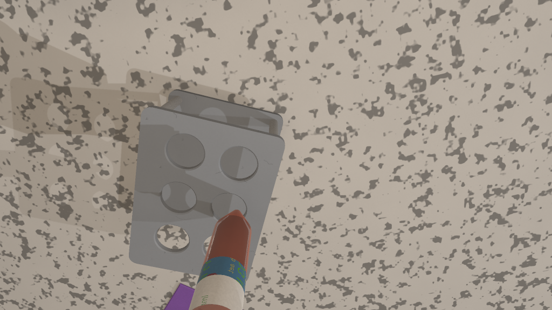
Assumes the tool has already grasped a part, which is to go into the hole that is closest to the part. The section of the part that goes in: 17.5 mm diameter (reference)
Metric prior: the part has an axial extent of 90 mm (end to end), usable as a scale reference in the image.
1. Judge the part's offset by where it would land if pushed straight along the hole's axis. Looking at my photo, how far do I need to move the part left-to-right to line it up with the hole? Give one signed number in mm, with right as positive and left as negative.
-5 mm

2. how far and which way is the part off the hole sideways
5 mm right
